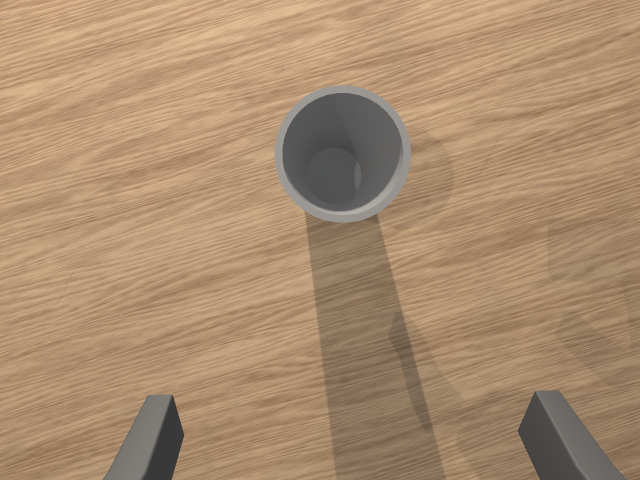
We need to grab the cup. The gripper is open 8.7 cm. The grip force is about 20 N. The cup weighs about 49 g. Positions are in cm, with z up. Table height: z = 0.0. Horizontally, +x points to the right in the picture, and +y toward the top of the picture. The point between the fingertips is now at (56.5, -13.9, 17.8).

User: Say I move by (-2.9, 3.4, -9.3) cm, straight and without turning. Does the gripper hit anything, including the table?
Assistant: No.

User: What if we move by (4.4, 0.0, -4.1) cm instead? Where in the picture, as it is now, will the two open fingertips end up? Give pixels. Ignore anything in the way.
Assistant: (342, 360) and (588, 358)
